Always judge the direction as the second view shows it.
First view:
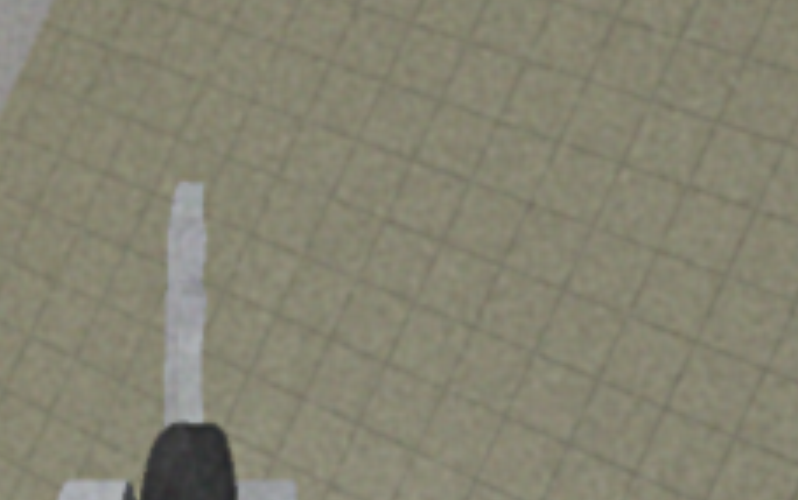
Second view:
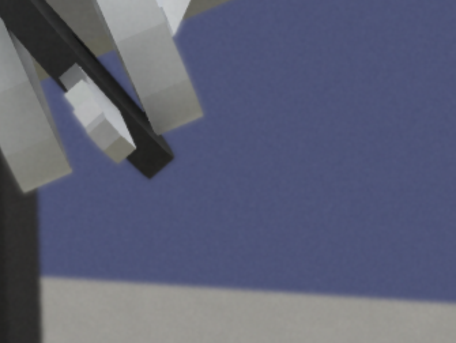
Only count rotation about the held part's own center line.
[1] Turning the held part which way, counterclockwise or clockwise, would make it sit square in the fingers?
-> Clockwise
